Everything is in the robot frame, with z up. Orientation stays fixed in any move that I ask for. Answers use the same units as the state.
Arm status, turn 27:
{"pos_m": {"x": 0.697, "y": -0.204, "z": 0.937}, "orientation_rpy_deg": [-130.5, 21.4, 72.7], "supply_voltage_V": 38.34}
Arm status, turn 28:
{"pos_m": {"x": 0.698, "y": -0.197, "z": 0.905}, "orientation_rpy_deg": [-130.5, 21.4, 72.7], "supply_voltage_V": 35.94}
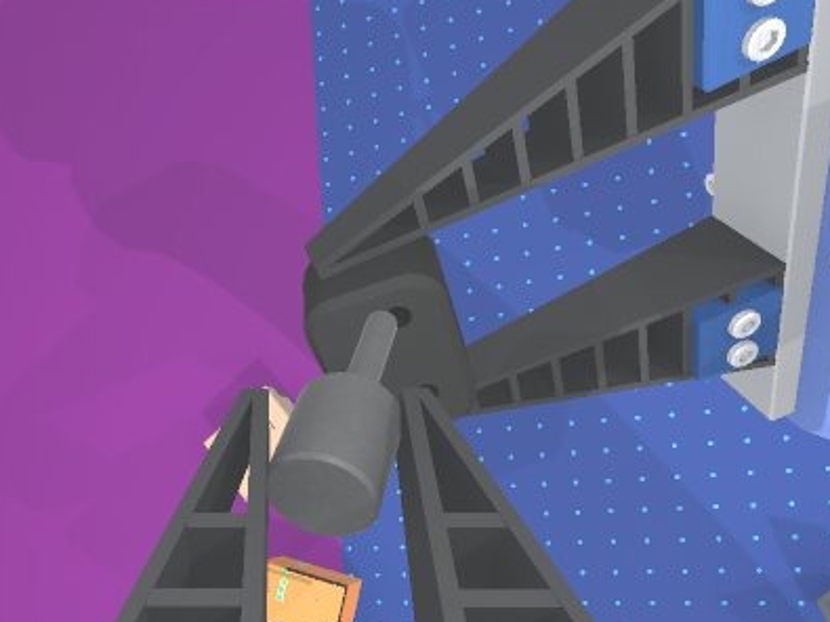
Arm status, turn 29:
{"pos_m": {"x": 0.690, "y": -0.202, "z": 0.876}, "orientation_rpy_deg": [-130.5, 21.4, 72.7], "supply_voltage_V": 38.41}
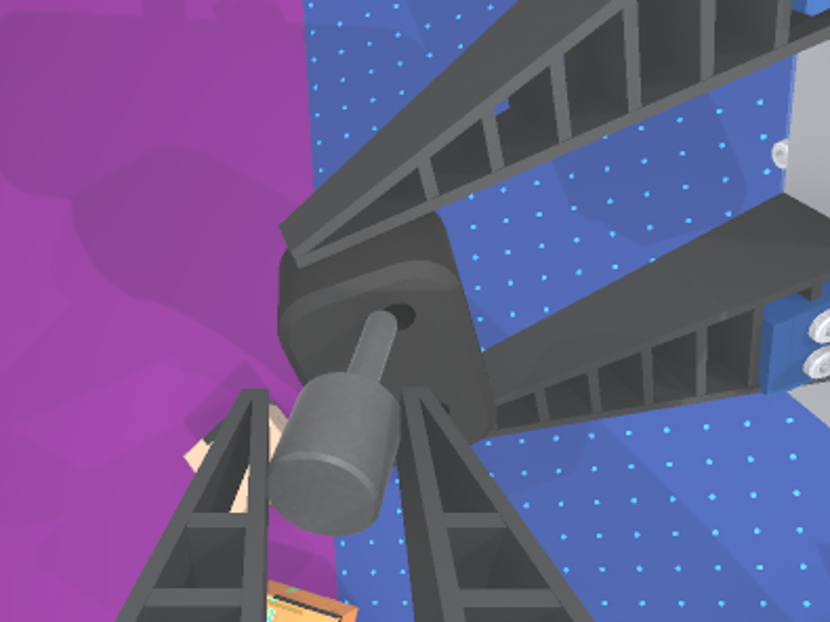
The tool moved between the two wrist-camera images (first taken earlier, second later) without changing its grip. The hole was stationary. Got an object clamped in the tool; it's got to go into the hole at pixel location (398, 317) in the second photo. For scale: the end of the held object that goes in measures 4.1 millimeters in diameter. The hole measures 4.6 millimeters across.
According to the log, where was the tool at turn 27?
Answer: {"x": 0.697, "y": -0.204, "z": 0.937}

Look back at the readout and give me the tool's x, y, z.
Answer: {"x": 0.690, "y": -0.202, "z": 0.876}
